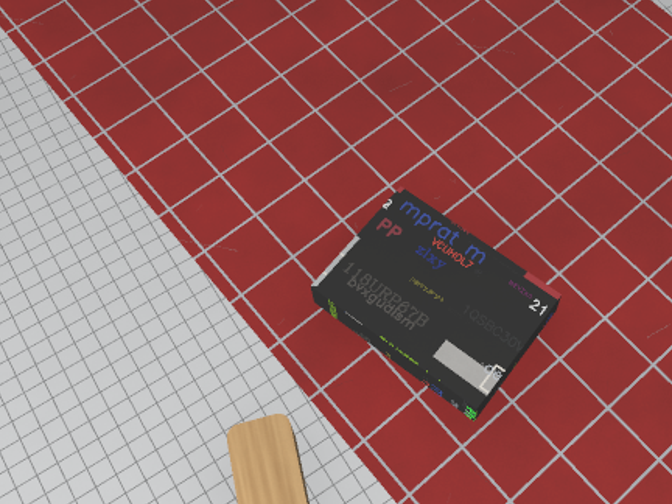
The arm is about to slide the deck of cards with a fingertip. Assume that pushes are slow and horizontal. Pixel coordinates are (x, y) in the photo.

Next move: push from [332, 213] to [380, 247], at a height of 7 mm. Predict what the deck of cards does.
It slides along with almost no turn.
